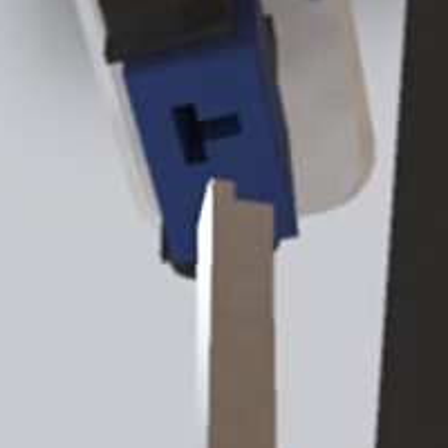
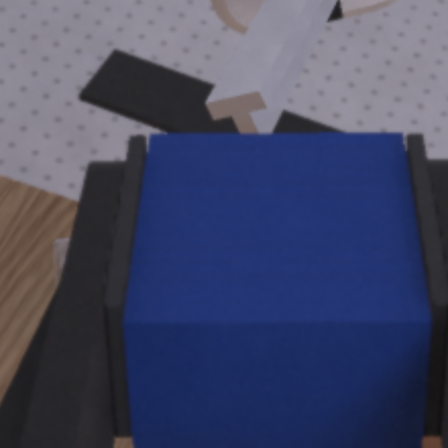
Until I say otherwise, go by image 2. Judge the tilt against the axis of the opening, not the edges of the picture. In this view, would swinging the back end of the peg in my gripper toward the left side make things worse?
No
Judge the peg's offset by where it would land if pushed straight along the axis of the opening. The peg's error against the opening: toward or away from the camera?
Away
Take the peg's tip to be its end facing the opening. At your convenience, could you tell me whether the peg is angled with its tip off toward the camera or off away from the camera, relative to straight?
Away
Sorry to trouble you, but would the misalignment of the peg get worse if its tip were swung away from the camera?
Yes
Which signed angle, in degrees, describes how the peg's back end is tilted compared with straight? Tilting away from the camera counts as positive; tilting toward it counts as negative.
-6°
